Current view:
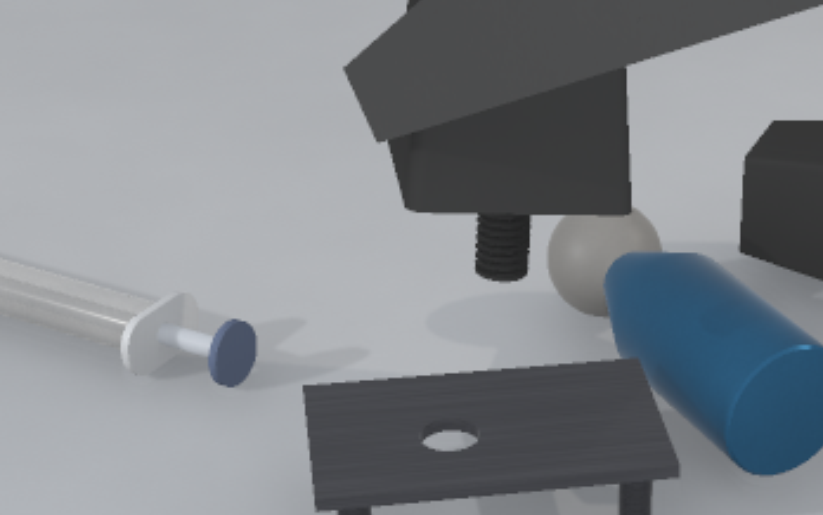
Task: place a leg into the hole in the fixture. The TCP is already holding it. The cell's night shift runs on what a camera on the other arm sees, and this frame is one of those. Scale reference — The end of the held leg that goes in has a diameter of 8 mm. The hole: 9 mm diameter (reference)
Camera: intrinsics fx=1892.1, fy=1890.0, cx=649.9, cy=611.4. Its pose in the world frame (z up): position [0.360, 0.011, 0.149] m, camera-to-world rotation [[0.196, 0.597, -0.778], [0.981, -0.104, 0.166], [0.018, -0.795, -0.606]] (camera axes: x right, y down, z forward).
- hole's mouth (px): [449, 434]
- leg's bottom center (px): [501, 272]
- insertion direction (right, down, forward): [-0.02, 0.80, 0.61]
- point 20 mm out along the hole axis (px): [443, 315]
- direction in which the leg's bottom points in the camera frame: [-0.09, 0.84, 0.53]
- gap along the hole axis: 22.8 mm
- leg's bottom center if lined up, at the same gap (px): [442, 297]
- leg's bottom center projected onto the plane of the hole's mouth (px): [505, 407]
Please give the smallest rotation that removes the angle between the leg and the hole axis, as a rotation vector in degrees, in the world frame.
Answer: [5, 4, 0]
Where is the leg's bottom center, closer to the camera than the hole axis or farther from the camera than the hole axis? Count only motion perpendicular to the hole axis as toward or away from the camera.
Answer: farther
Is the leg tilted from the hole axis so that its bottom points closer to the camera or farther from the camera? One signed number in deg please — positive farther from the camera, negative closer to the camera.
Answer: -5
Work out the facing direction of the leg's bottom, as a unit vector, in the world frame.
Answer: [0.08, -0.09, -0.99]
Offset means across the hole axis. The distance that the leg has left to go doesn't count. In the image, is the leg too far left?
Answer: No
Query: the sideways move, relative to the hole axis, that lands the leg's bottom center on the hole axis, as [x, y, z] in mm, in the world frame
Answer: [6.3, -9.2, 0.0]
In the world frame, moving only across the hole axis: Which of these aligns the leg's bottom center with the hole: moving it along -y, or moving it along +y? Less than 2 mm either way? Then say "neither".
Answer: -y
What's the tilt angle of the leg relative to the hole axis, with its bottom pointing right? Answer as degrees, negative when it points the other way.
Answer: -5
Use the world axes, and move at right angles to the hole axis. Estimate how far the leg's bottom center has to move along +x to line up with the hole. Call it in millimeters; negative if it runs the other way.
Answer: 6.3
